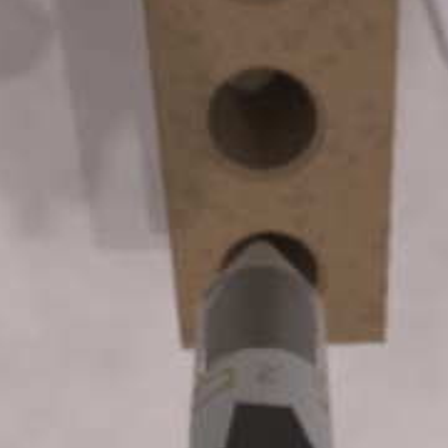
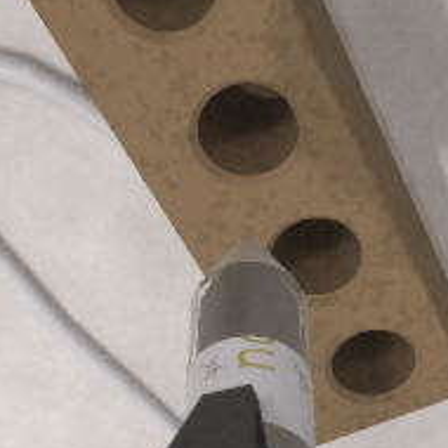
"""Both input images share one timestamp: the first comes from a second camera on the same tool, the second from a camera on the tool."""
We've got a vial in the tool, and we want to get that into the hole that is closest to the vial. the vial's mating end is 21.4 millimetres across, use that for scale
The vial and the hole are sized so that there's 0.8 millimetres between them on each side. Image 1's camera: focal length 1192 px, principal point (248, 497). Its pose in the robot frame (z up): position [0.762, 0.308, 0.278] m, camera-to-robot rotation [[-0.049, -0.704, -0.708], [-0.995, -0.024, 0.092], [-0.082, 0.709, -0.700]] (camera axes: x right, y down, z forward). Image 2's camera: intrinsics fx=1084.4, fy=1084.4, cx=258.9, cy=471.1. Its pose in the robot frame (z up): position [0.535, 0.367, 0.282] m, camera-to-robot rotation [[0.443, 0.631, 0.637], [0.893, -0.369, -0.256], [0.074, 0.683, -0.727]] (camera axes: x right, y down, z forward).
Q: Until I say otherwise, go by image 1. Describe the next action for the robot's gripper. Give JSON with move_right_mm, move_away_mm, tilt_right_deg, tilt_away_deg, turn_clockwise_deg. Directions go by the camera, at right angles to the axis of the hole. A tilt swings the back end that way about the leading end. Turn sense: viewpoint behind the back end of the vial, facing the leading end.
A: {"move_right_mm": 0.4, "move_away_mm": -0.2, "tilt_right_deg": 0, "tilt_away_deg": 0, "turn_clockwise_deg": 0}
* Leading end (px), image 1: (260, 254)
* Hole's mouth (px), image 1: (262, 124)
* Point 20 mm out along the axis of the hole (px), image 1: (262, 175)
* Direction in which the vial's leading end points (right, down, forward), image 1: [0.00, -0.71, 0.71]
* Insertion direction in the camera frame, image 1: [0.01, -0.71, 0.70]
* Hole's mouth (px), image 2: (247, 135)
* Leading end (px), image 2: (249, 250)
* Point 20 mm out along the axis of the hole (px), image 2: (247, 180)
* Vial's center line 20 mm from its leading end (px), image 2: (248, 312)
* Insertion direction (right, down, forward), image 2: [-0.01, -0.71, 0.71]
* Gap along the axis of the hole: 47.0 mm
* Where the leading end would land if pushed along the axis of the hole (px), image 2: (249, 133)
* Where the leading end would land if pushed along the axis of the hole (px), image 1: (260, 125)
